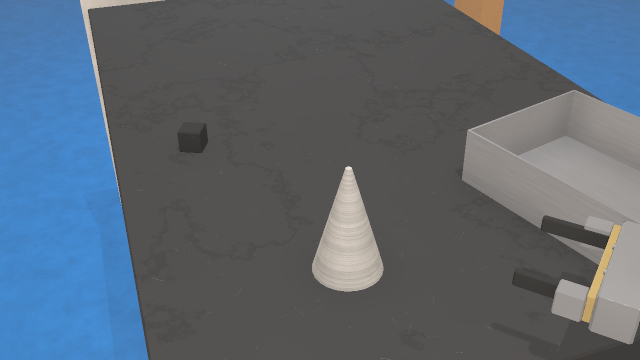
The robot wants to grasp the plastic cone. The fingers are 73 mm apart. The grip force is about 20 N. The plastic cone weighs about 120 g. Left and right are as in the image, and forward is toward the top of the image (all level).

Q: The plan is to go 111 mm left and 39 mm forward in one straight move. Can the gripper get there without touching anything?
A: Yes.
